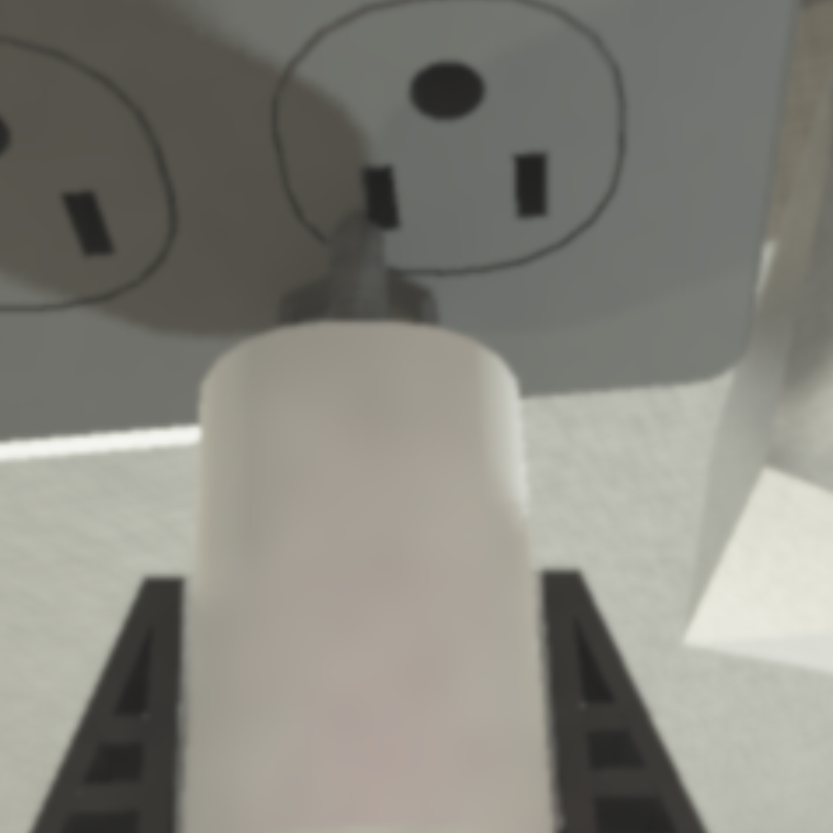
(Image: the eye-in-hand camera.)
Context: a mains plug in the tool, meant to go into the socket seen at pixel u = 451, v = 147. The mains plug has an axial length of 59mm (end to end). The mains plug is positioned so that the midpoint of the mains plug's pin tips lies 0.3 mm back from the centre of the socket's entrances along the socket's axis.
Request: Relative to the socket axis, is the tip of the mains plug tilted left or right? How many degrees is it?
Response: right, 1 deg
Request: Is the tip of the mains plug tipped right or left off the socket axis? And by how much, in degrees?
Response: right, 1 deg
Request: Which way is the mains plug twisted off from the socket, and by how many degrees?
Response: Clockwise, 6°
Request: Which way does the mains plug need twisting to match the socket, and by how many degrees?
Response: Counterclockwise, 6°
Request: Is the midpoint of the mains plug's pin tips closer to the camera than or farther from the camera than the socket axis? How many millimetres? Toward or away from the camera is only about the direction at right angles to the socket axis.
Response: farther, 15 mm
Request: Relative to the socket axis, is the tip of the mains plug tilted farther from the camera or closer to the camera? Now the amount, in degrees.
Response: 0 deg
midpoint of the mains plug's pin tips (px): [358, 281]
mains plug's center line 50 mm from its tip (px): [369, 800]
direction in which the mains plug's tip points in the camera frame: [-0.06, -0.87, 0.49]
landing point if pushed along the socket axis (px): [358, 279]
